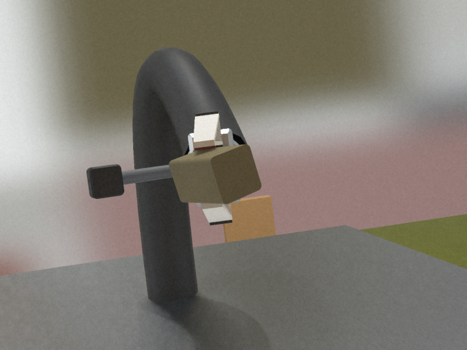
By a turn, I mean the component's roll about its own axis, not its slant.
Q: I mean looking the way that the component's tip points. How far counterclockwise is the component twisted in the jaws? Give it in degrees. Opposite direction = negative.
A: -12

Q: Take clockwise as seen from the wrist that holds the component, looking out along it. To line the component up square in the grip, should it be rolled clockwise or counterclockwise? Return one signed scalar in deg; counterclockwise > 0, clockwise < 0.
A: 12

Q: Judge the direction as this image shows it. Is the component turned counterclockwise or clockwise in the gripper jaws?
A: counterclockwise
